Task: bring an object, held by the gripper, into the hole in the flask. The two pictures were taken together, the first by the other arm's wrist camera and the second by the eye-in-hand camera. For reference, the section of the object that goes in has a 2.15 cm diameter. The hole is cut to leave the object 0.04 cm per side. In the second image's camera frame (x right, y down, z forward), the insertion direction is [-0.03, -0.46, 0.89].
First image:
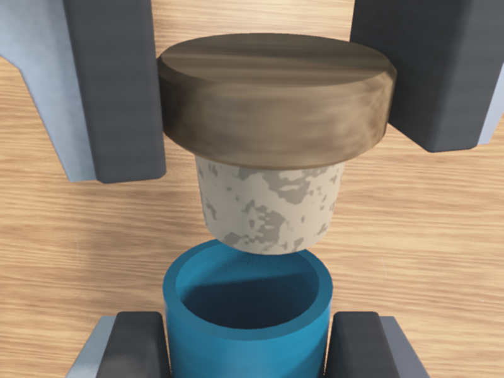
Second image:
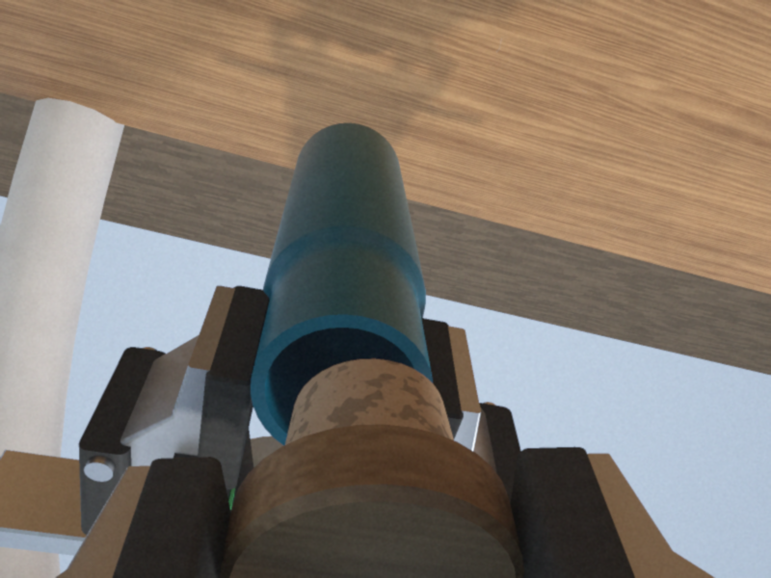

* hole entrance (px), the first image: (247, 278)
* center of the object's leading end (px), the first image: (266, 214)
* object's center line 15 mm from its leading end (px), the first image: (271, 123)
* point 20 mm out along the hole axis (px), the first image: (247, 158)
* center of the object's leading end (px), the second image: (369, 417)
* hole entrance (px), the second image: (342, 393)
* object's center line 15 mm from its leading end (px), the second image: (371, 514)
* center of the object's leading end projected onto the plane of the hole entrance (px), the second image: (367, 375)
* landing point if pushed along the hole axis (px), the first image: (265, 264)
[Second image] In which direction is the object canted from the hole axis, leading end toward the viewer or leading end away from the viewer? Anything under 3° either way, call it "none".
toward
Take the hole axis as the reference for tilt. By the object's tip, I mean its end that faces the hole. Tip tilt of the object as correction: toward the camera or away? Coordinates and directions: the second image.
As correction, the tip should be tilted 6° away from the camera.
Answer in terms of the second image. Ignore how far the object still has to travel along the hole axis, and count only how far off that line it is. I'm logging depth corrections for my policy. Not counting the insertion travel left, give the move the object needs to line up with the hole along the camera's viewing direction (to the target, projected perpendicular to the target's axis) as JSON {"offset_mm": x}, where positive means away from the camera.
{"offset_mm": 3}
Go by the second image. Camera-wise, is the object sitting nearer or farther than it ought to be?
nearer
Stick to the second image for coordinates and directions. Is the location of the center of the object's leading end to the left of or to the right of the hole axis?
right
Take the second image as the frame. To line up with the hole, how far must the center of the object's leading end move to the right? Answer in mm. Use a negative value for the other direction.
-4
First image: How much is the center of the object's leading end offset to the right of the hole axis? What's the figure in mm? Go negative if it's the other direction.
3
